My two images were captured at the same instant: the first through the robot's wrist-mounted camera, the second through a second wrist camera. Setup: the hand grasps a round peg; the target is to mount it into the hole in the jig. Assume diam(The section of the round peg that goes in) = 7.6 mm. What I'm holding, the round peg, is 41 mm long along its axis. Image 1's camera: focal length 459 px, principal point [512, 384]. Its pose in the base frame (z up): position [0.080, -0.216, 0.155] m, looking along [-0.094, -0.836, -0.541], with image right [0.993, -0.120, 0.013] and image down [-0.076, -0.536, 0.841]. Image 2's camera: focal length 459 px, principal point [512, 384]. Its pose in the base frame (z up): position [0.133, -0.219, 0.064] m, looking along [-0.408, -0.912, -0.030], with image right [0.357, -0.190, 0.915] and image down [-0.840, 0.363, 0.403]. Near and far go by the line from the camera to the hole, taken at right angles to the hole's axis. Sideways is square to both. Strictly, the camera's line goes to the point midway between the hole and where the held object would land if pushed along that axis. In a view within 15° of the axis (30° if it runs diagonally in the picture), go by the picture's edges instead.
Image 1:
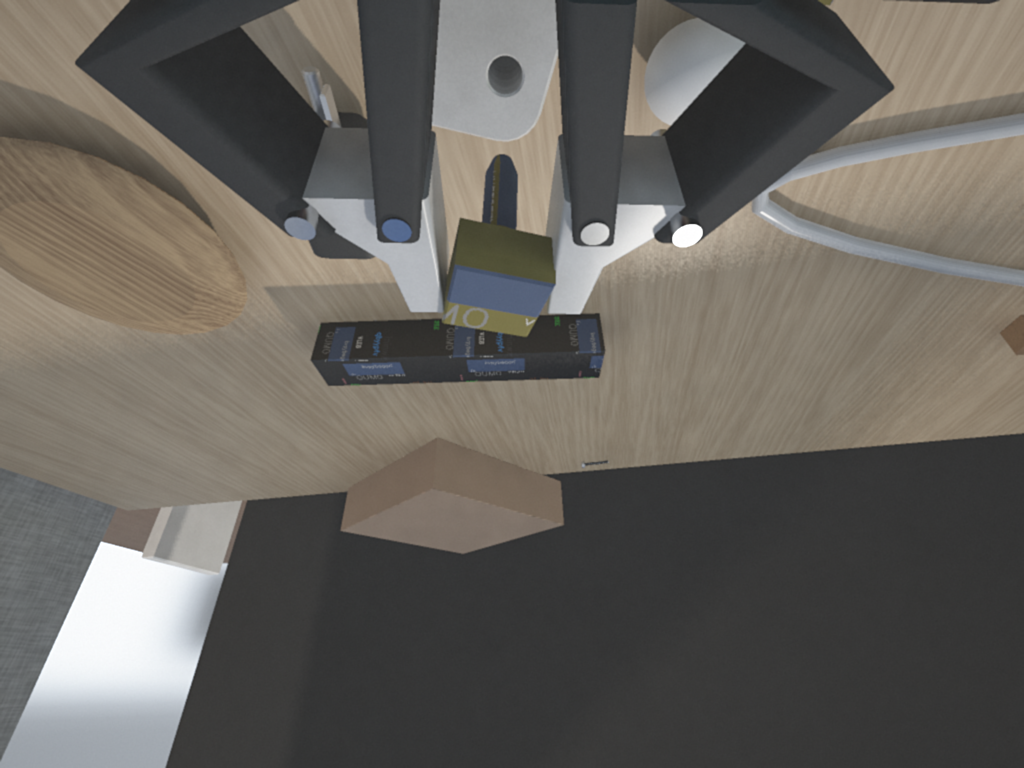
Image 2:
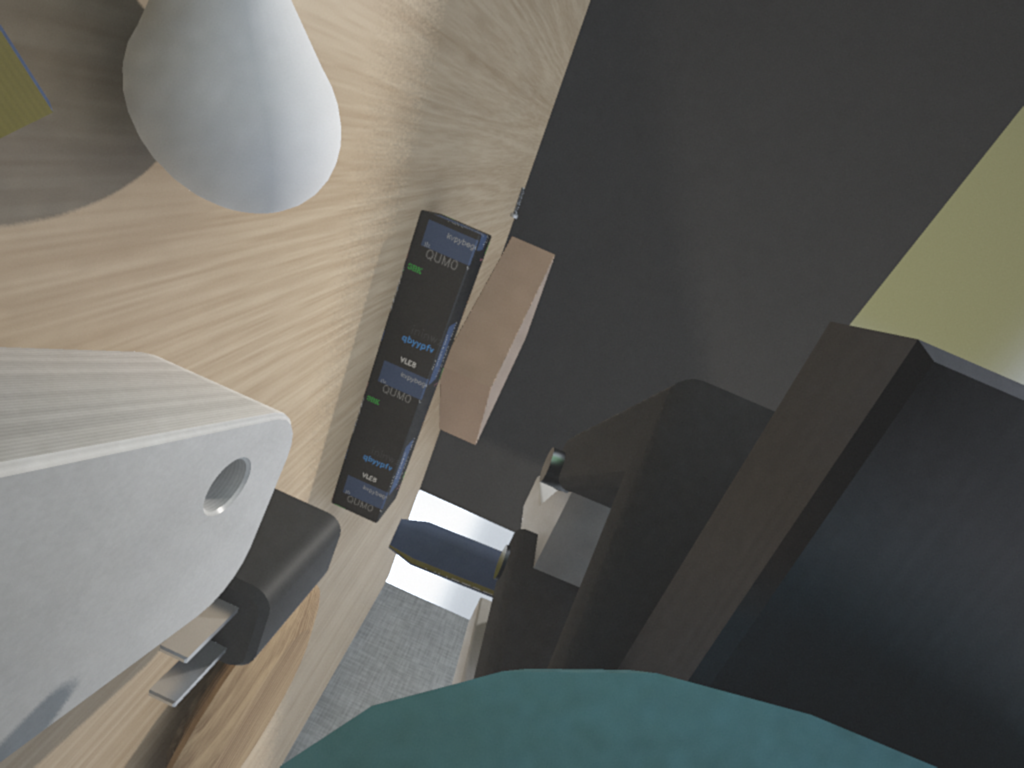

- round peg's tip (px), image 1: [502, 163]
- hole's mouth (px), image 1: [505, 76]
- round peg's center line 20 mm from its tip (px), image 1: [499, 226]
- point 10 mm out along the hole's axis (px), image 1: [505, 96]
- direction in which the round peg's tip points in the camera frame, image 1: [0.03, -0.90, 0.44]
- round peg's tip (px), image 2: [394, 532]
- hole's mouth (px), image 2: [228, 486]
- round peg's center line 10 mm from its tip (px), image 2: [448, 554]
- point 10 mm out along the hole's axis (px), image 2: [285, 512]
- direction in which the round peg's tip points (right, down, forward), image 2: [-0.91, -0.40, -0.09]
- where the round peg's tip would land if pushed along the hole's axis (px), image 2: [258, 470]
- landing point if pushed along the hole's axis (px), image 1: [502, 106]
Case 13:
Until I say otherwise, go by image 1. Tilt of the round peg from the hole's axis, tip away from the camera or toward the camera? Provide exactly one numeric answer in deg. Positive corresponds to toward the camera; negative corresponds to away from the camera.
7
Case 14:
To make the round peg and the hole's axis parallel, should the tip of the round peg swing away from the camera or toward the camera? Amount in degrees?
7 degrees away
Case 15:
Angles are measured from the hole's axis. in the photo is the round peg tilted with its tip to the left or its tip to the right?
right
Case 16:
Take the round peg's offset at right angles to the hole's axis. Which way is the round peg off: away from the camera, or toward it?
away
